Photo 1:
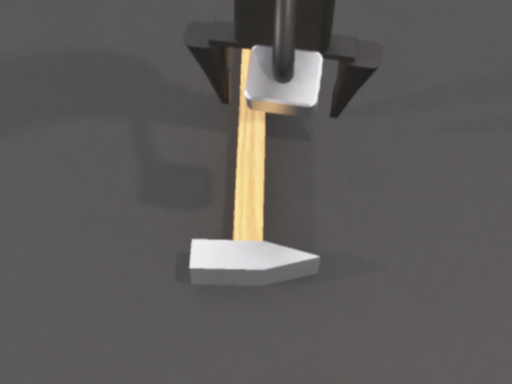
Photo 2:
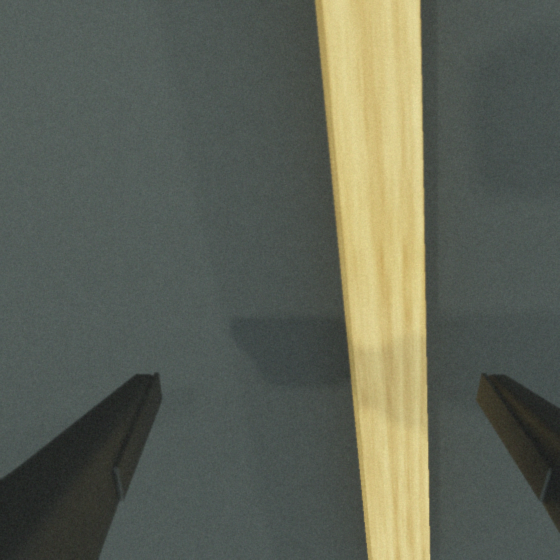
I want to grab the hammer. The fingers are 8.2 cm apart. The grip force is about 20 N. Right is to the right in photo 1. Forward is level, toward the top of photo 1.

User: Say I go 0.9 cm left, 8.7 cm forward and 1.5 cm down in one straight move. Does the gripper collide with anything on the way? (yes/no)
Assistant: no
